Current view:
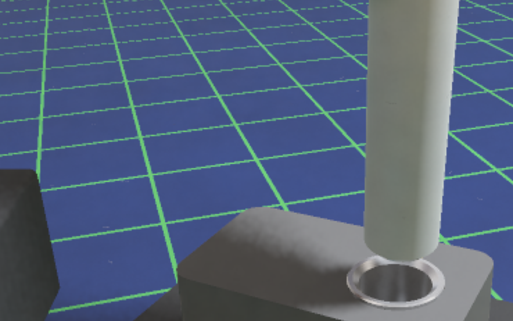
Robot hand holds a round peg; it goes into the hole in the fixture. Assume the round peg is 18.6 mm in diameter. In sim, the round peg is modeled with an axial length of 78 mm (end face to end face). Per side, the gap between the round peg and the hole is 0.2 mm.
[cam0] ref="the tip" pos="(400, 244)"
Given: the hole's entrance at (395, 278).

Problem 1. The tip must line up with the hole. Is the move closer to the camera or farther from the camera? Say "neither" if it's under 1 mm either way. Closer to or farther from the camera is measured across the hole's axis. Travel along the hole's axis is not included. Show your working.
Tip at (400, 244), hole at (395, 278)
Gap along the axis ≈ 10.0 mm
Pushed straight in, it lands at (399, 278)
Its miss has a component of 0.4 px closer to the camera
Scale that way ≈ 2.1 px/mm
Offset = 0.4 / 2.1 = 0.2 mm
Final answer: neither

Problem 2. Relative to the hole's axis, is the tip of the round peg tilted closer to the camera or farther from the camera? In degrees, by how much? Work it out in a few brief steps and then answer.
If it were straight, the round peg would be seen about 60° from end-on
It's seen about 54° from end-on
Its upper end leans 60 - 54 = 6° closer to the camera, so its tip points farther from the camera
Final answer: Farther, 6°

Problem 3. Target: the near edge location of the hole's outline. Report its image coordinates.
(394, 298)

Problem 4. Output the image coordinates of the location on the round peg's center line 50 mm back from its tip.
(410, 56)

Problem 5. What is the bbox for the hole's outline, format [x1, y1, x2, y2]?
[358, 259, 432, 298]

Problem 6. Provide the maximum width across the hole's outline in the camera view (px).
74 px

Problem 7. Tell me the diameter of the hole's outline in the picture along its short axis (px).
39 px

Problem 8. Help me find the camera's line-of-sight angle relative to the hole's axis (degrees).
58°

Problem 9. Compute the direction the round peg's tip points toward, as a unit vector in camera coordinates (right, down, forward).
[0.02, 0.84, 0.54]

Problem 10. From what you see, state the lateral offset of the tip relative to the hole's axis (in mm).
1.2 mm
